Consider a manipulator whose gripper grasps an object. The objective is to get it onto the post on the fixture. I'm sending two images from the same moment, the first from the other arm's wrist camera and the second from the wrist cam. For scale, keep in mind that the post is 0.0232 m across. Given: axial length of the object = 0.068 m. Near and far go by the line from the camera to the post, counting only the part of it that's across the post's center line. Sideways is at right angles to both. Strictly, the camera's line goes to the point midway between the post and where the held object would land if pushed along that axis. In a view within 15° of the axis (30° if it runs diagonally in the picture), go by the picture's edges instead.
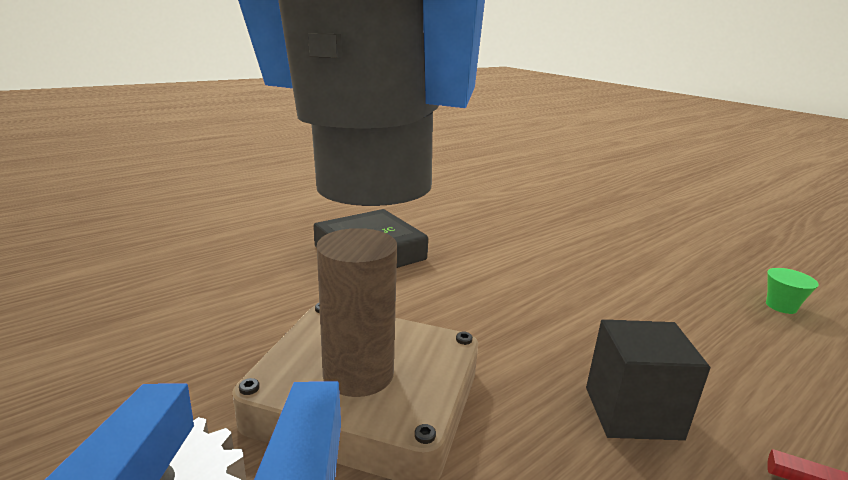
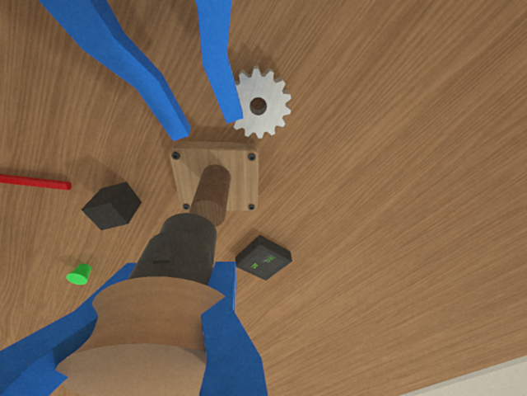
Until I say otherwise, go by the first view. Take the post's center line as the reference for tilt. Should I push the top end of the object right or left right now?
Right
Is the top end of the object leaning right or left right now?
Left
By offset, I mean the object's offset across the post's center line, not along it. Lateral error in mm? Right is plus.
4.9 mm
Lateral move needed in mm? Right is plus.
-4.9 mm
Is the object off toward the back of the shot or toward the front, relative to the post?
Toward the front
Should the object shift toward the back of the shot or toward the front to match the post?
Toward the back
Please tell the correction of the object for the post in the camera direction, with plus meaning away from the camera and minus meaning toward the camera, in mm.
+5.2 mm
